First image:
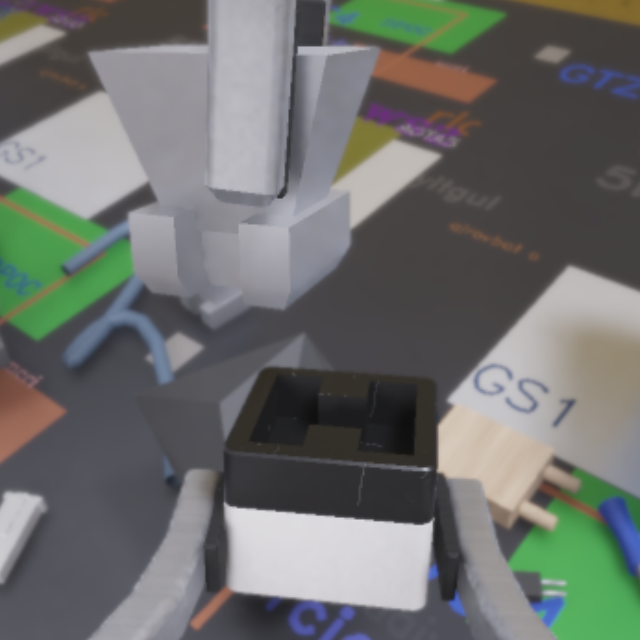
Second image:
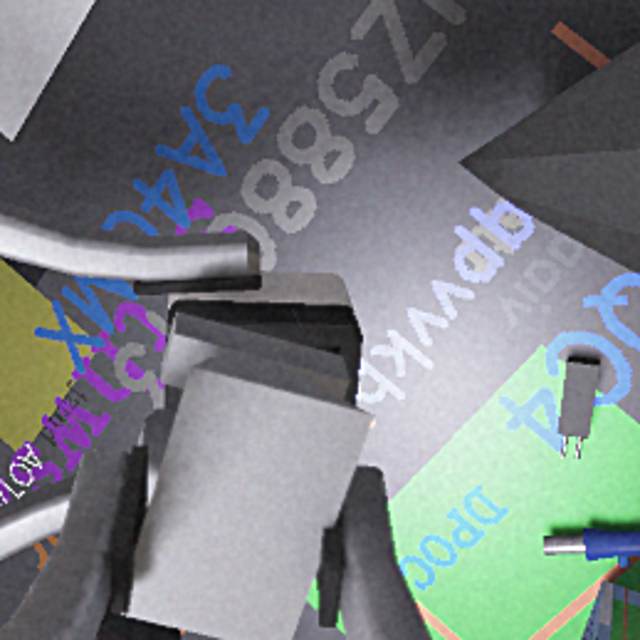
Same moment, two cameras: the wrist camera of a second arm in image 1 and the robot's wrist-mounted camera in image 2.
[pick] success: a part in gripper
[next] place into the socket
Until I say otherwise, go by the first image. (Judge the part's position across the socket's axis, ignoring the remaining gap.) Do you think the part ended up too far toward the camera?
Yes
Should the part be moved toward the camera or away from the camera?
away from the camera
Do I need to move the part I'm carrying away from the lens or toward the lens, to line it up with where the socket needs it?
I need to move it away from the lens.
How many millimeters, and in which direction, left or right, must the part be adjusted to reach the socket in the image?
13.4 mm, right
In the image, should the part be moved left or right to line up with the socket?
Right
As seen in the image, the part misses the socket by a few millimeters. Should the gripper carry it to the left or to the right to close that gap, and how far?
To the right, 13.4 mm
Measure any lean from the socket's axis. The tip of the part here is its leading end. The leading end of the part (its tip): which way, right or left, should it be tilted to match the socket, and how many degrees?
Left, 1.6°
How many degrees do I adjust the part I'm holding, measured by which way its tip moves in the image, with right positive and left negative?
-1.6°
